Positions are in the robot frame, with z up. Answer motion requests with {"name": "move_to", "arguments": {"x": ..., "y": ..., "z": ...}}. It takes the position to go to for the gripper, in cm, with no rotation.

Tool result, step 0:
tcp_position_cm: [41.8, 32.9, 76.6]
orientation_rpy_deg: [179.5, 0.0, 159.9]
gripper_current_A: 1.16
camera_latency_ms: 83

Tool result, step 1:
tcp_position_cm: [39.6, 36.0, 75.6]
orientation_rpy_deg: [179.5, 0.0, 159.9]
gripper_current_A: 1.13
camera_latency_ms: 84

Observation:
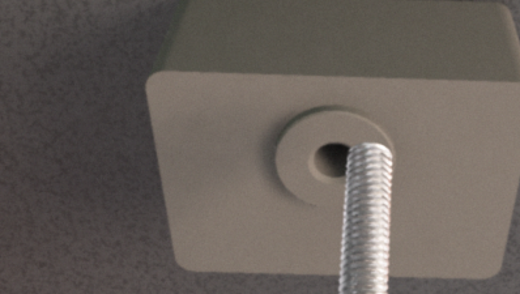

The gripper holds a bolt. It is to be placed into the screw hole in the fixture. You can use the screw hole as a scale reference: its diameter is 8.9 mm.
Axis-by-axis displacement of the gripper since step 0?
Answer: [-2.2, 3.1, -1.0]

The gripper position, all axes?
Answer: [39.6, 36.0, 75.6]

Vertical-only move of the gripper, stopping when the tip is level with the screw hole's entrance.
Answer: {"name": "move_to", "arguments": {"x": 39.6, "y": 36.0, "z": 74.1}}
